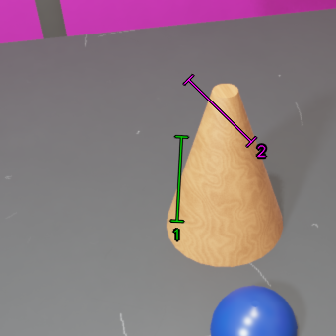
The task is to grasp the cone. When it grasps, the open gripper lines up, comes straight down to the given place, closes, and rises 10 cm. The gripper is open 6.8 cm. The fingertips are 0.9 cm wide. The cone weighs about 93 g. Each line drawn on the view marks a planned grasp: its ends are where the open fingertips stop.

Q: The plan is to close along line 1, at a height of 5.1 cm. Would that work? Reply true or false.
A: false
